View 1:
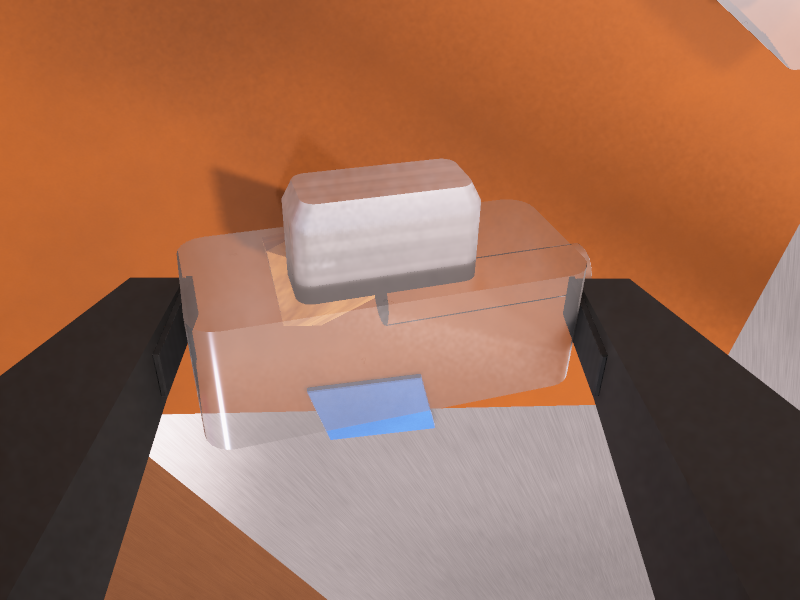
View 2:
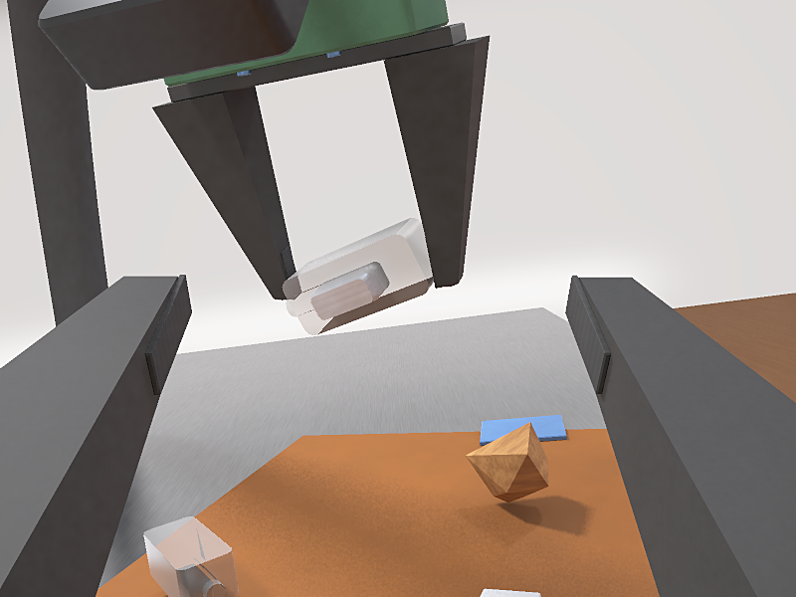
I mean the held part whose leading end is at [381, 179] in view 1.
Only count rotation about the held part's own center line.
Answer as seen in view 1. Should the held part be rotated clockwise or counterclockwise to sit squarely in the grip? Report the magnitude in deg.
Clockwise, 16°

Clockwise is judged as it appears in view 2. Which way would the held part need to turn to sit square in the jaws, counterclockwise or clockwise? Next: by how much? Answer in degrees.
Clockwise, 16°

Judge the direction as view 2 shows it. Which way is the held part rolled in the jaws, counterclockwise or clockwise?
Counterclockwise

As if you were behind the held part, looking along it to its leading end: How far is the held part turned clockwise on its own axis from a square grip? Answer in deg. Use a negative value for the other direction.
16
